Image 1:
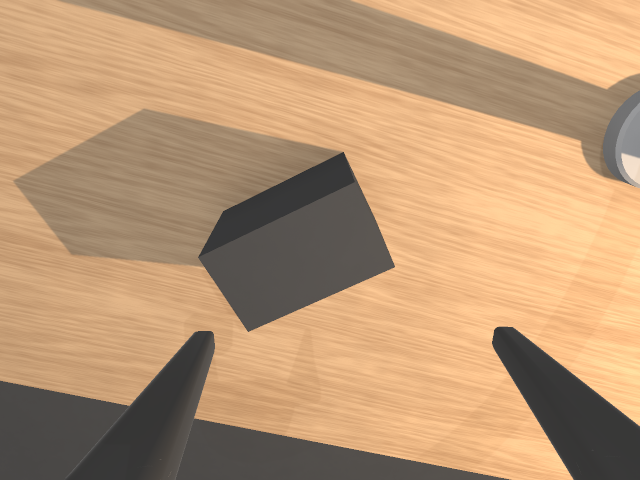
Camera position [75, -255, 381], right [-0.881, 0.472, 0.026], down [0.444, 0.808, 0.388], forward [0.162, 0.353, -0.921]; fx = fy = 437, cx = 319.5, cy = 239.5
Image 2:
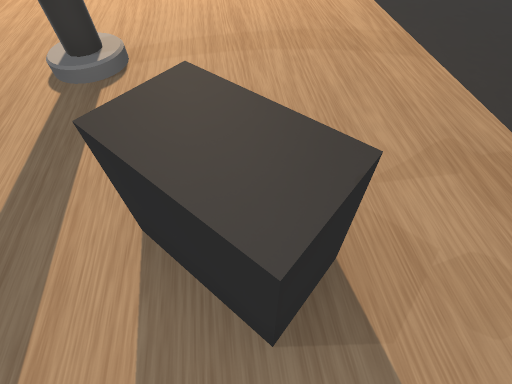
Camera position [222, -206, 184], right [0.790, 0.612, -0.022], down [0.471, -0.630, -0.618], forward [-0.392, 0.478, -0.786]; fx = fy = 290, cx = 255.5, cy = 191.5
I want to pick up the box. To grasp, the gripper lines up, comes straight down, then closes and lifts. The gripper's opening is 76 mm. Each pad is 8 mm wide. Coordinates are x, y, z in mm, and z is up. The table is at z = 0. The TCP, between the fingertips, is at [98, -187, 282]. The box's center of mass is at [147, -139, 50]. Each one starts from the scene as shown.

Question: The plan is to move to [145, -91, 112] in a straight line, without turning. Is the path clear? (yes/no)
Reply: yes

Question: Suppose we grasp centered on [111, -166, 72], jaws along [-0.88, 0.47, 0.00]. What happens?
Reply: It slips out of the fingers as they lift.
